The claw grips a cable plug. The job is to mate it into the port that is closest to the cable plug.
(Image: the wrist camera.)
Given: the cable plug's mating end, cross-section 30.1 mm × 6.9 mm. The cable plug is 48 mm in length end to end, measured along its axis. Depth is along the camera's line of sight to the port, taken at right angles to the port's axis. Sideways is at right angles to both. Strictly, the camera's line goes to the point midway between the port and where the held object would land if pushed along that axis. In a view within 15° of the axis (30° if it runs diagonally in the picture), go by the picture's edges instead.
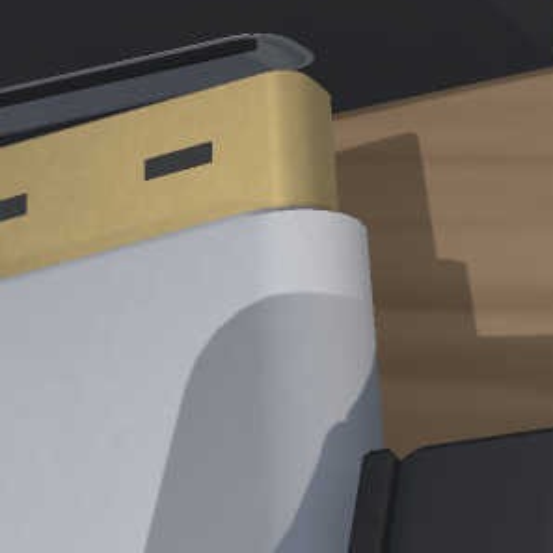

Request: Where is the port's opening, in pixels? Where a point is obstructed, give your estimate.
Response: (90, 92)

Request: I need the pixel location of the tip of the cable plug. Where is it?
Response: (115, 138)

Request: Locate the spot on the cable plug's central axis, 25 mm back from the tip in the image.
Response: (115, 507)

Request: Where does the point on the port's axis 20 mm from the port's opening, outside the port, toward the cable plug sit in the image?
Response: (92, 385)

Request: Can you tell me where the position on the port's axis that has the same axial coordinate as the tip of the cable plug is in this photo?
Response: (90, 140)

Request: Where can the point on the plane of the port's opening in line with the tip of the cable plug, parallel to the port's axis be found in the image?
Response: (114, 91)

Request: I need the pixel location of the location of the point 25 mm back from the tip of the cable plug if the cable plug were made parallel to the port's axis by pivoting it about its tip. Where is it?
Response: (121, 516)

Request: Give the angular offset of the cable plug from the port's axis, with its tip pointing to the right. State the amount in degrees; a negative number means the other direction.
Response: 1

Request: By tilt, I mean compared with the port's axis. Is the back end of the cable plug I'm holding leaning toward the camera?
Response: Yes.

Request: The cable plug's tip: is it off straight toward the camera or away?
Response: Away, by 8°.

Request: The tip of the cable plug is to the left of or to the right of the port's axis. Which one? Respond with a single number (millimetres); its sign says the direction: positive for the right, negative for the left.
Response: 1.6
